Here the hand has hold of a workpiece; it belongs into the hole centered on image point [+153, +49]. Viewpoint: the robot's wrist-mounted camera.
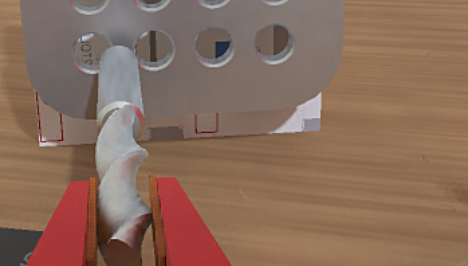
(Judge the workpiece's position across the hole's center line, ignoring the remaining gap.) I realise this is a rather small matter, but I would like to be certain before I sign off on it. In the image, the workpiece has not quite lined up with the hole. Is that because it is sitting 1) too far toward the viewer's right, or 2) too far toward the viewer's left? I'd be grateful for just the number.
2
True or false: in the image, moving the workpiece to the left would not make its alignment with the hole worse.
False
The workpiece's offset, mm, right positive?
-10.4 mm
